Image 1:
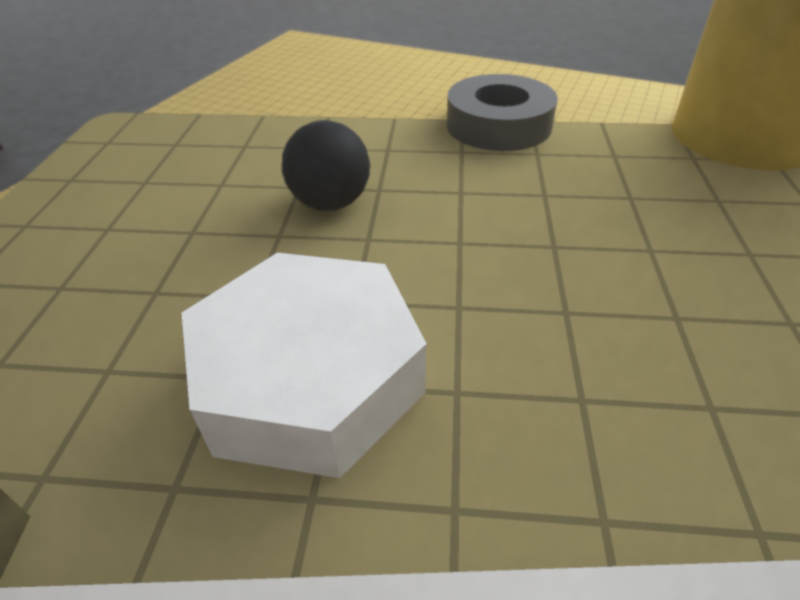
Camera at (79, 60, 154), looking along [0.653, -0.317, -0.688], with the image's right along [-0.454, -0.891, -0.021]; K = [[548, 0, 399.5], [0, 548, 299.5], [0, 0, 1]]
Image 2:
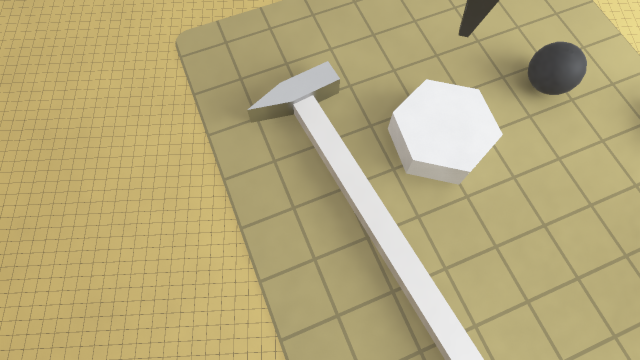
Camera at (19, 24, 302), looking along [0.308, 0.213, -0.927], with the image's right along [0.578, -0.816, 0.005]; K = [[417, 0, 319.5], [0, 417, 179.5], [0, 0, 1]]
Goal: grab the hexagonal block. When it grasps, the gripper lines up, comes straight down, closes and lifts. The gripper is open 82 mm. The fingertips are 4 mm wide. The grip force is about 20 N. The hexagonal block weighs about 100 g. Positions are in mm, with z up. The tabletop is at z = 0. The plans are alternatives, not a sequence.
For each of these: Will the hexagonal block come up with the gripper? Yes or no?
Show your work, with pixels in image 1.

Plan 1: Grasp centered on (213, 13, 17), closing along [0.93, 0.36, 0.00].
Open fingertips: (281, 262) and (443, 367)
Their height above the table: 17 mm
Way in: clear.
The fingers overlap it by 9 mm from their tips.
They meet a corner or a slope.
That's too steep for friction to hold.
Answer: No

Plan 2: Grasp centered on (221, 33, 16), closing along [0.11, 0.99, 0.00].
Open fingertips: (175, 345) and (400, 284)
Their height above the table: 16 mm
Way in: clear.
The fingers overlap it by 9 mm from their tips.
Width at the pads: 72 mm
Once gripped, the pads press on it head-on.
Weight: about 100 g
Center of mass: (305, 353), 17 mm horizontally from the middle of where it's gripped
The pads can hold that.
Answer: Yes

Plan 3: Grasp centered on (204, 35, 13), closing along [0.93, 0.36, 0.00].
Open fingertips: (234, 300) and (393, 421)
Their height above the table: 13 mm
Way in: clear.
The fingers overlap it by 13 mm from their tips.
Width at the pads: 71 mm
Once gripped, the pads press on it head-on.
Weight: about 100 g
Center of mass: (305, 353), 2 mm horizontally from the middle of where it's gripped
The pads can hold that.
Answer: Yes

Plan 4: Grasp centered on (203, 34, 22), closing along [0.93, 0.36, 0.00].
Open fingertips: (232, 283) and (399, 405)
Their height above the table: 22 mm
Way in: clear.
The fingers overlap it by 3 mm from their tips.
Width at the pads: 72 mm
Once gripped, the pads press on it head-on.
Weight: about 100 g
Center of mass: (305, 353), 2 mm horizontally from the middle of where it's gripped
The pads can hold that.
Answer: Yes

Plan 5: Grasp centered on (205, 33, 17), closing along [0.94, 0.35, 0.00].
Open fingertips: (237, 289) and (397, 410)
Their height above the table: 17 mm
Way in: clear.
The fingers overlap it by 9 mm from their tips.
Width at the pads: 71 mm
Once gripped, the pads press on it head-on.
Weight: about 100 g
Center of mass: (305, 353), 2 mm horizontally from the middle of where it's gripped
The pads can hold that.
Answer: Yes

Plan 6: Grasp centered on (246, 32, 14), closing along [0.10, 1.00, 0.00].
Open fingertips: (168, 305) and (374, 252)
Their height above the table: 14 mm
Way in: clear.
The fingers overlap it by 12 mm from their tips.
They meet a corner or a slope.
That's too steep for friction to hold.
Answer: No

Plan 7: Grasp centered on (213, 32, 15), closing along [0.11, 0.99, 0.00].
Open fingertips: (185, 362) and (413, 299)
Their height above the table: 15 mm
Way in: clear.
The fingers overlap it by 10 mm from their tips.
Width at the pads: 72 mm
Once gripped, the pads press on it head-on.
Weight: about 100 g
Center of mass: (305, 353), 9 mm horizontally from the middle of where it's gripped
The pads can hold that.
Answer: Yes

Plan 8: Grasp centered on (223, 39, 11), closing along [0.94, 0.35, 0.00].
Open fingertips: (213, 277) and (356, 386)
Their height above the table: 11 mm
Way in: a finger hits the hexagonal block at (360, 358).
Answer: No
